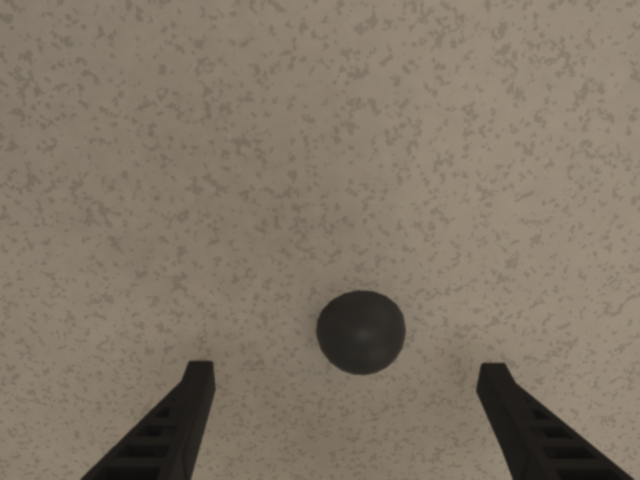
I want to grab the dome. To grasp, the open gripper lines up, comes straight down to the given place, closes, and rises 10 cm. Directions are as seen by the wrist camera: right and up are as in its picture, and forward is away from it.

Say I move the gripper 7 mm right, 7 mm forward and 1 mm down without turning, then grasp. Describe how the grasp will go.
The fingers miss it, and close on air.

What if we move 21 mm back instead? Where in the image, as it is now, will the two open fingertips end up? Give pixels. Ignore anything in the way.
(197, 398) and (504, 400)

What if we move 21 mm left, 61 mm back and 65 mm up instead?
(6, 84) and (469, 91)

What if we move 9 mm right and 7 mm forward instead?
(248, 368) and (498, 370)

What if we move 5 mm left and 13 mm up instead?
(198, 332) and (461, 334)

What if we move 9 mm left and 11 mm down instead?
(182, 412) and (445, 414)

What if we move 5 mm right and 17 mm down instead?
(233, 432) and (496, 433)
